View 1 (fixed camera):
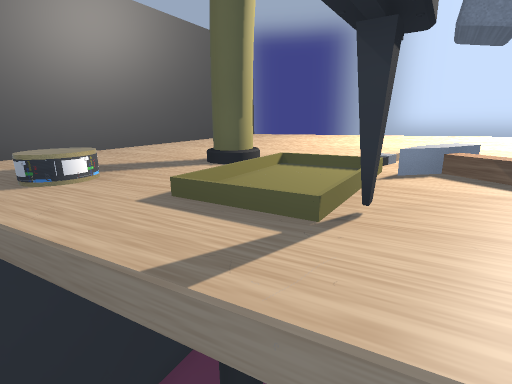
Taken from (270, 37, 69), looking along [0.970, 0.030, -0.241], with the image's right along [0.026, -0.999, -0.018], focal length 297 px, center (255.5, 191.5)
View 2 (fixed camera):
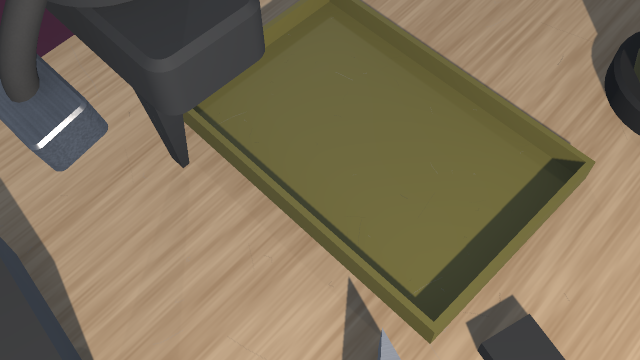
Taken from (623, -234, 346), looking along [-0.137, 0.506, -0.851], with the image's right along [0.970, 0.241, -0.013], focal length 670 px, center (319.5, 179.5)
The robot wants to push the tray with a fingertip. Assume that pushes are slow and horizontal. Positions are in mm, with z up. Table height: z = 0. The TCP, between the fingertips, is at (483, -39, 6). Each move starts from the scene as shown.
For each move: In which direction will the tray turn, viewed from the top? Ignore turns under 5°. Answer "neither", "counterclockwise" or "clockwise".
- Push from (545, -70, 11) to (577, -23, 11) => neither
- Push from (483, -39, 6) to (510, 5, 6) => clockwise
